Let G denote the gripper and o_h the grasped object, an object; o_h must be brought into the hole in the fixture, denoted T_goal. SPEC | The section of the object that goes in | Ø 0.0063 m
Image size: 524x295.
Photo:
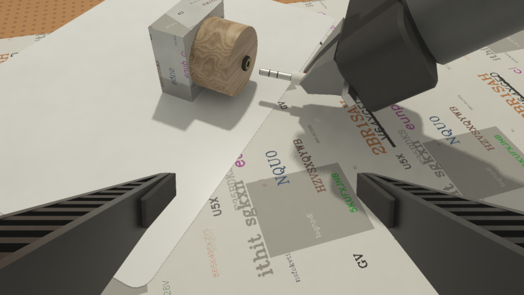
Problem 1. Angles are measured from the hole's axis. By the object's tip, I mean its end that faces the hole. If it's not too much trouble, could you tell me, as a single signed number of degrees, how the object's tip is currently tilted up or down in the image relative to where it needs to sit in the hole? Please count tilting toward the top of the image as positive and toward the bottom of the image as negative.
-5°

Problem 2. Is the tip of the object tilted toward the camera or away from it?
toward

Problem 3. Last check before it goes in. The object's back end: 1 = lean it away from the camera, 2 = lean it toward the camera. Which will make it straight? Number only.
2

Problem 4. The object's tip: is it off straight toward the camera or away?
Toward, by 7°.

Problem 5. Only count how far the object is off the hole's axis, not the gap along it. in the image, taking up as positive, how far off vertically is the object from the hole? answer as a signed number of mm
-3.3 mm
